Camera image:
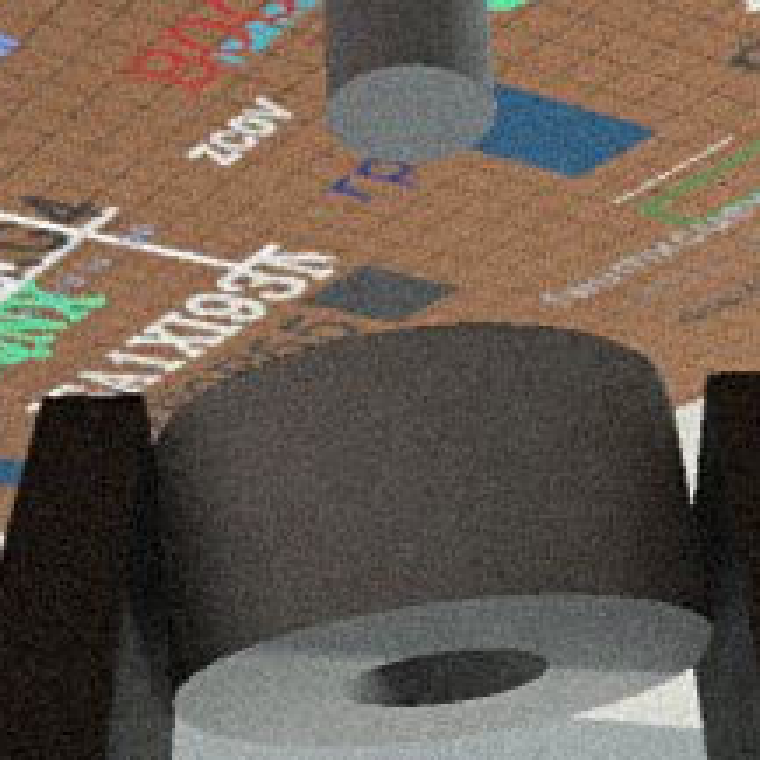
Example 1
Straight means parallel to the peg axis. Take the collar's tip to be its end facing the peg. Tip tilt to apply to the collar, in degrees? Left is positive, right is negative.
-5°
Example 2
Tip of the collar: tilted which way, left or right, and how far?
5° to the left
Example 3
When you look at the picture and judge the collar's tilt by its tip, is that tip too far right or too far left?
The tip is too far left.
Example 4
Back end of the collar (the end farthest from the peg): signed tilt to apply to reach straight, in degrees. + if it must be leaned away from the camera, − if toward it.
-4°
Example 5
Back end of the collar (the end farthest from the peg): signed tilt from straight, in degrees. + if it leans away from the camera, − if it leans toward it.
4°
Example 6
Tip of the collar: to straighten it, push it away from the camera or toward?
Away
